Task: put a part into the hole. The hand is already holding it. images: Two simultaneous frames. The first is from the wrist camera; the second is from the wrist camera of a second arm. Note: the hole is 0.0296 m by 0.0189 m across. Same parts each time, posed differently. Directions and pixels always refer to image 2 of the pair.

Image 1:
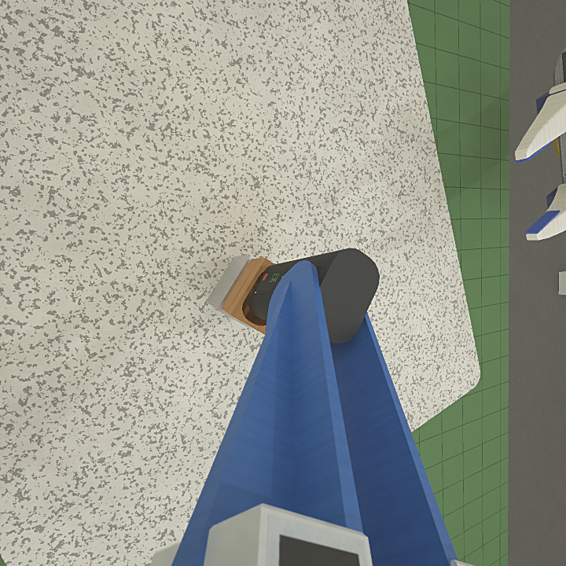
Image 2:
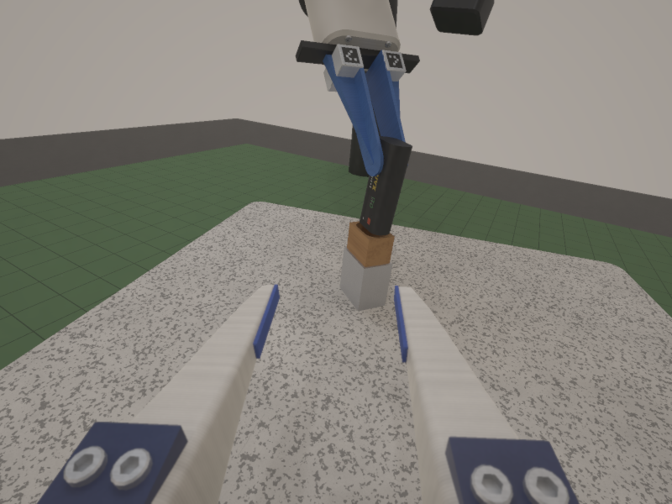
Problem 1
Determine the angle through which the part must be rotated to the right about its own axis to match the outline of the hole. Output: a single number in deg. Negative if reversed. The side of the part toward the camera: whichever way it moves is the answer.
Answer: -1
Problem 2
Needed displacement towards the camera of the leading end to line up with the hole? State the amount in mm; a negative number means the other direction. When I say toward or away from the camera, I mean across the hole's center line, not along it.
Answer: -2.7
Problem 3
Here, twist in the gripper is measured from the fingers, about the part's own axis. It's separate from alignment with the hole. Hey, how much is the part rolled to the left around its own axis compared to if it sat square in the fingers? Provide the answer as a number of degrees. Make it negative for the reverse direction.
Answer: 0
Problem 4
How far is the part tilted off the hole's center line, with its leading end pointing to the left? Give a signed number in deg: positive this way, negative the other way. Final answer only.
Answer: 4
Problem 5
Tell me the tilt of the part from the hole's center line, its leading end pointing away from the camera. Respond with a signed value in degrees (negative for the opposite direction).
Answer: 1
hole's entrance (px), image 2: [371, 229]
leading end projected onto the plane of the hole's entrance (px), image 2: [373, 230]

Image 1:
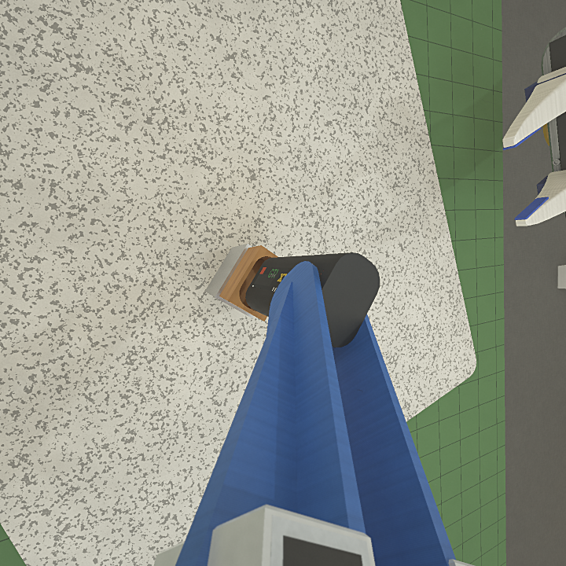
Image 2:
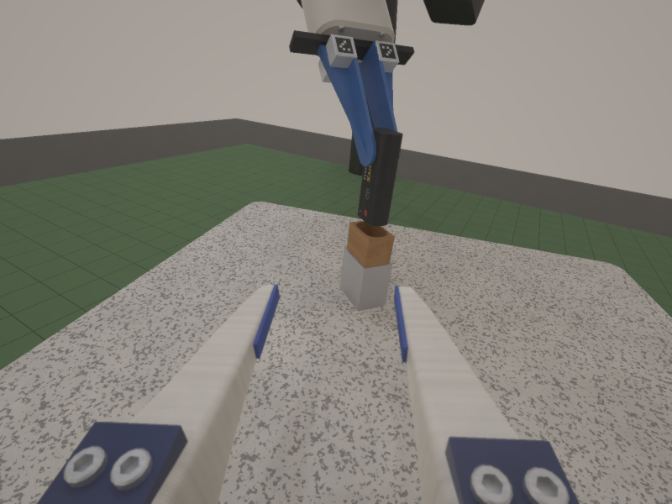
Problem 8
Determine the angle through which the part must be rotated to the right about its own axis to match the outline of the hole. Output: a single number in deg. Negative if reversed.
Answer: 0
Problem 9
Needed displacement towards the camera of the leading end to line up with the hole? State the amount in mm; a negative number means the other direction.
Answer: -0.1
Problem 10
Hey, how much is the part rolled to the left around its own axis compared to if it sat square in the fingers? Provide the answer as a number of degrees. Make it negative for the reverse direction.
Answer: 0
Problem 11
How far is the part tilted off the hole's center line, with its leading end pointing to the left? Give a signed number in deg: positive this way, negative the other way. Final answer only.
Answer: 0
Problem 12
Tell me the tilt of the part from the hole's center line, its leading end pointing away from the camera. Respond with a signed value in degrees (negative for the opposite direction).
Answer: 0
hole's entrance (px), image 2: [371, 229]
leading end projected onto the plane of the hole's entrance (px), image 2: [370, 229]

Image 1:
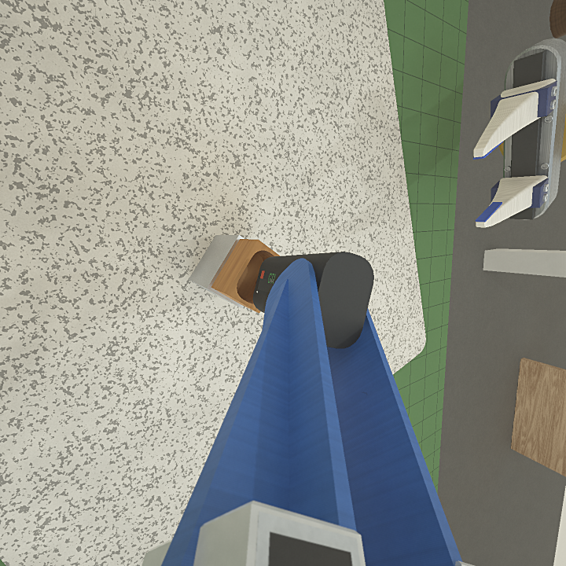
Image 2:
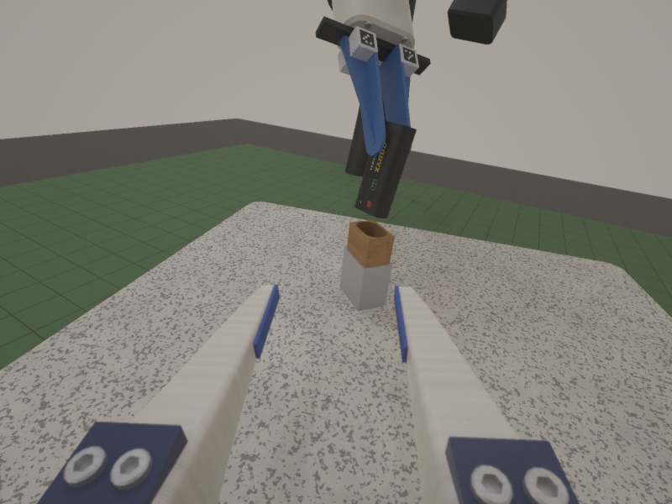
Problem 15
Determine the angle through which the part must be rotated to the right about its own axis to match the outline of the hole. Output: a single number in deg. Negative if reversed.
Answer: -17
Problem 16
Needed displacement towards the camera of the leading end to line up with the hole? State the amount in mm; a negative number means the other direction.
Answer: 0.4
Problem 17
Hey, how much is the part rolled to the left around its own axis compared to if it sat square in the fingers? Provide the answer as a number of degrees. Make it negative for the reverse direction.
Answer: -17
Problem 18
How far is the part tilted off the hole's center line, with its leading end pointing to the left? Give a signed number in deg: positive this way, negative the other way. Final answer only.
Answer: 9
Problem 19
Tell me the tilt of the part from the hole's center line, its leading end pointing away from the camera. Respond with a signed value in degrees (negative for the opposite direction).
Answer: -9
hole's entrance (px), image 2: [371, 229]
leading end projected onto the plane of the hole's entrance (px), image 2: [368, 228]

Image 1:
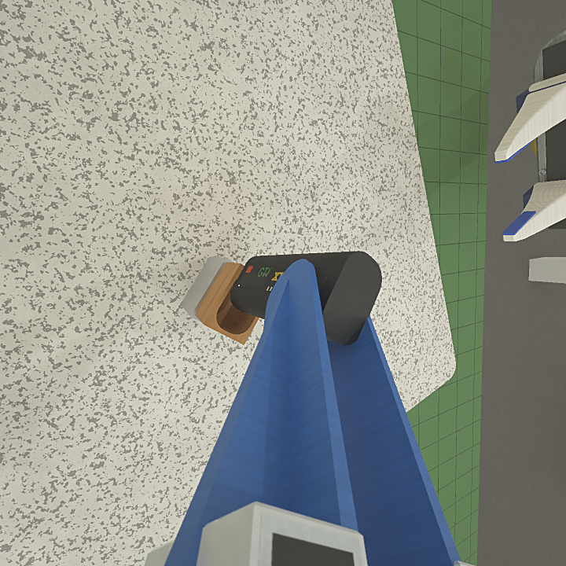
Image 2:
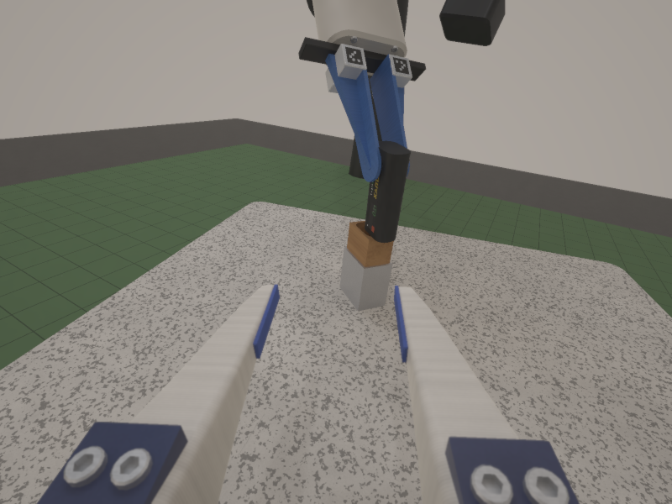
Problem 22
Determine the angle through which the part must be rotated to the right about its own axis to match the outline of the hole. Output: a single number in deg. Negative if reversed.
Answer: 0
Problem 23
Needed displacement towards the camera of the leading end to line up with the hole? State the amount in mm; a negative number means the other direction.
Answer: -8.9
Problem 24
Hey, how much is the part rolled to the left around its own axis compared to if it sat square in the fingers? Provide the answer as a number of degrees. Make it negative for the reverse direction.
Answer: -1
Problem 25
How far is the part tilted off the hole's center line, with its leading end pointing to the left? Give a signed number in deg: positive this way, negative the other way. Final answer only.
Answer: -1
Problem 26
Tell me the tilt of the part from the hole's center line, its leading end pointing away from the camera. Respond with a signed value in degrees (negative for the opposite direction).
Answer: 7
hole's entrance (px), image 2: [371, 229]
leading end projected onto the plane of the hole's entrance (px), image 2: [379, 234]

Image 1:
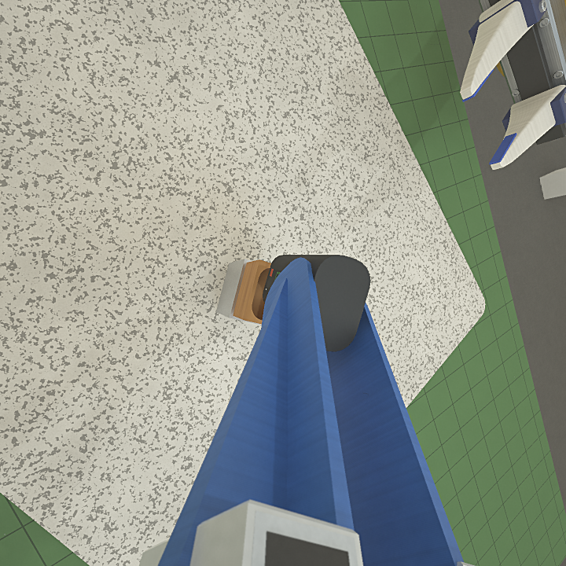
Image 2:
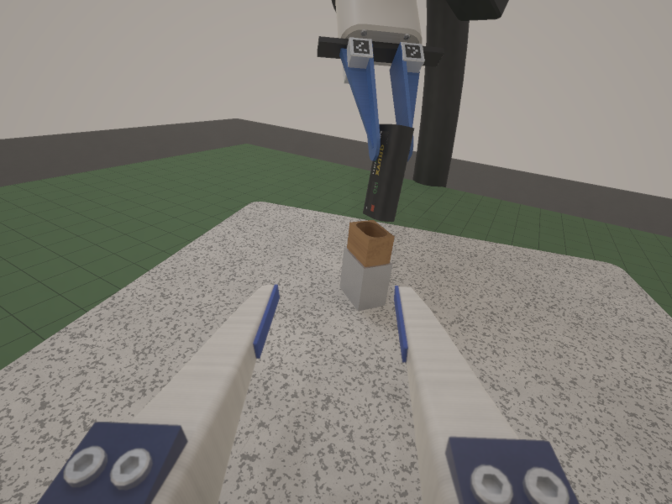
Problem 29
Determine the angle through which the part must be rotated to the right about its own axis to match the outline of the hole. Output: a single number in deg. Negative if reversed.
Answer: 0
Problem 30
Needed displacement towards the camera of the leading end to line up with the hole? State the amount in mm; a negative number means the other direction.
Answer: -5.4
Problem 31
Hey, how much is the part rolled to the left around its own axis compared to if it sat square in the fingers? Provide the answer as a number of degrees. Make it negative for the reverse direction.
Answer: -16
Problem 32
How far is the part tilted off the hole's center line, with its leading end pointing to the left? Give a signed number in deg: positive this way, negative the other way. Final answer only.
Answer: 3
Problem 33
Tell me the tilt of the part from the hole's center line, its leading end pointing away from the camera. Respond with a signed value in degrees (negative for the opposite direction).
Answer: -11
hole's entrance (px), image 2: [371, 229]
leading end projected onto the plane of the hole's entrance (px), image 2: [375, 232]

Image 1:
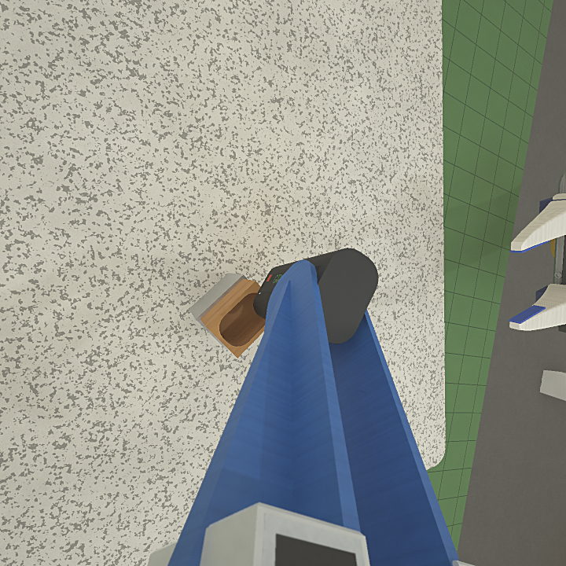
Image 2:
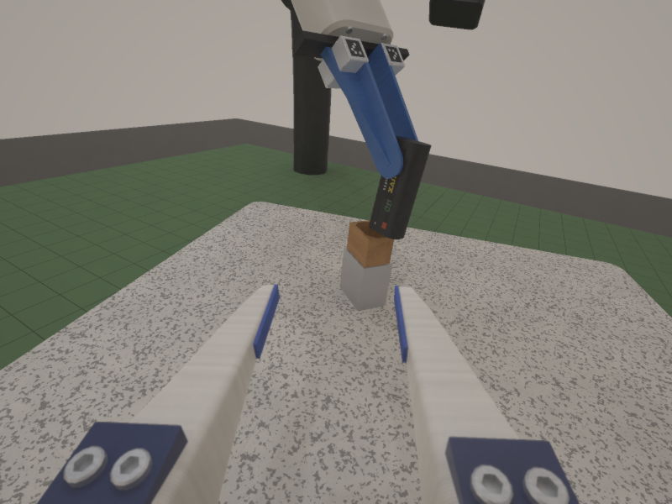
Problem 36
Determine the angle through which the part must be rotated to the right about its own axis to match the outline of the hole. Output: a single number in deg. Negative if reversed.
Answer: -17
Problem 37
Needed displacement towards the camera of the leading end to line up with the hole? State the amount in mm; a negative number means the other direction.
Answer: -15.7
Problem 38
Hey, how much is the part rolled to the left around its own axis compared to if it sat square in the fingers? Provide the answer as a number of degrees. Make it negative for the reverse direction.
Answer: 0
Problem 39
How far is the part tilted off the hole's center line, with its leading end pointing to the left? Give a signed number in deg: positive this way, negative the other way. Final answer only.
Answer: 5
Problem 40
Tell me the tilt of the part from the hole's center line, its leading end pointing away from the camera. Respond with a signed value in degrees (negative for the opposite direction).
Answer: -3
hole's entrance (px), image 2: [371, 229]
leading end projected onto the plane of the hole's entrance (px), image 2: [384, 239]
